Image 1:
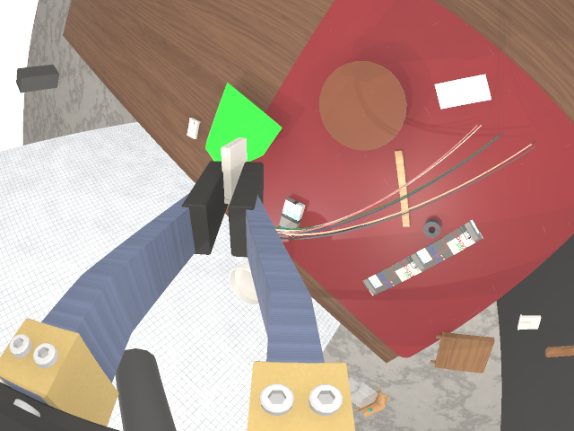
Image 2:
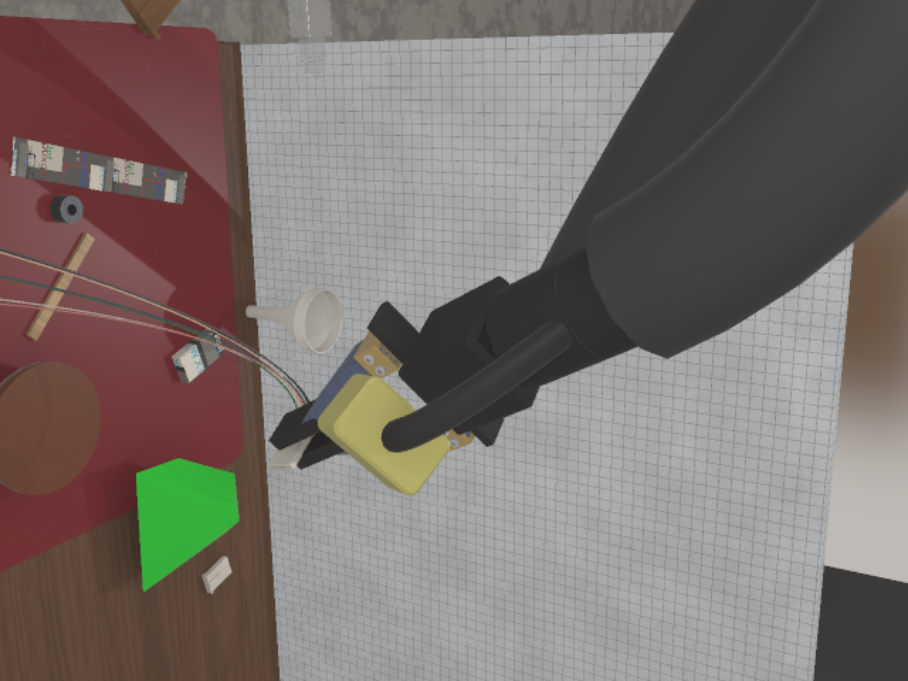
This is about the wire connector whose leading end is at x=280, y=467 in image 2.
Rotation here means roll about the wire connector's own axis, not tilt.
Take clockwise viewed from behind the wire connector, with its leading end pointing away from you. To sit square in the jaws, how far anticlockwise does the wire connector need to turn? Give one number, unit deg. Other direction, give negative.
-18.5
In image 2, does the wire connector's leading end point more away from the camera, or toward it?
toward
